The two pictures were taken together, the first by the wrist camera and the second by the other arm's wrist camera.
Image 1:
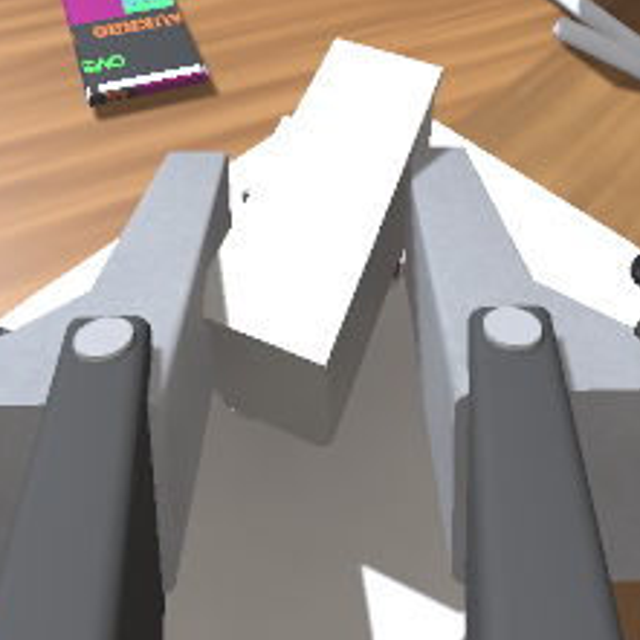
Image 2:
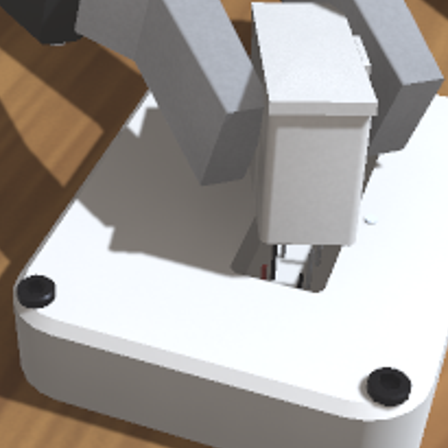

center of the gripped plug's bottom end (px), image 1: (334, 279)
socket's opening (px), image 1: (319, 284)
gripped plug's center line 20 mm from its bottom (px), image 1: (332, 191)
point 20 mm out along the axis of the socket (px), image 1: (329, 181)
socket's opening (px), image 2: (309, 206)
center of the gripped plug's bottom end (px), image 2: (295, 184)
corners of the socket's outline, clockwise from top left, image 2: (298, 131), (381, 148), (322, 295), (227, 271)
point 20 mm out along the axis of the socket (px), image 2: (319, 106)
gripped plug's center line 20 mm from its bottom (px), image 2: (306, 71)
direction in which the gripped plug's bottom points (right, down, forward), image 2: [-0.01, 0.85, 0.52]
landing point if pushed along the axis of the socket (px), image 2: (294, 202)
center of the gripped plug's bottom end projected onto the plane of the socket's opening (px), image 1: (332, 296)
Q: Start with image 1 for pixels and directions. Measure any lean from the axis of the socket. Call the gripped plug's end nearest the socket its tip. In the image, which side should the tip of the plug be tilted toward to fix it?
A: Left
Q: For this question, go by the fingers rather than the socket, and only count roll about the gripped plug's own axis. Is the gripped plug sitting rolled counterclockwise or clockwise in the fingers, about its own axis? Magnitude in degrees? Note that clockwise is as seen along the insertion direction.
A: clockwise, 23 degrees
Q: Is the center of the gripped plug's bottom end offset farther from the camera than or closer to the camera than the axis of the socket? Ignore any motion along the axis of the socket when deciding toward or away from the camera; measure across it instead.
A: closer
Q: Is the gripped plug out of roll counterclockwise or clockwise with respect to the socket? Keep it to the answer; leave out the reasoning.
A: counterclockwise
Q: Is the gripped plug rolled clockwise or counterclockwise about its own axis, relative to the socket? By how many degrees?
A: counterclockwise, 21 degrees
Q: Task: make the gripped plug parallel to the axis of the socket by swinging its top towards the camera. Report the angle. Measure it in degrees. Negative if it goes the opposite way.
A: -9
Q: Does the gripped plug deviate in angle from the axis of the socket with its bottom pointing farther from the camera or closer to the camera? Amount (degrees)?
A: farther, 9 degrees
